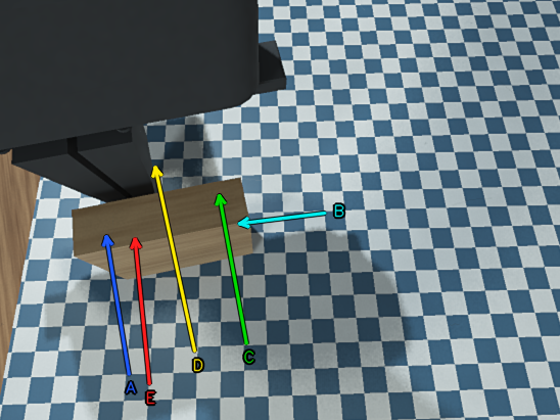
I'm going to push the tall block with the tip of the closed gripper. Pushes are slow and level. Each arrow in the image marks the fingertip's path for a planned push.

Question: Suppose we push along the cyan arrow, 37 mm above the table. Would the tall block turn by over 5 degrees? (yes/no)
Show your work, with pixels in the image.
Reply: The push goes from [324, 213] to [239, 223].
In the image, it goes mostly left.
The center of mass is at [176, 234]. Projected to the push's height, it's at [173, 230].
The push's line passes through the center of mass.
Pushing left, through the center of mass, slides it with almost no turn.
Answer: no
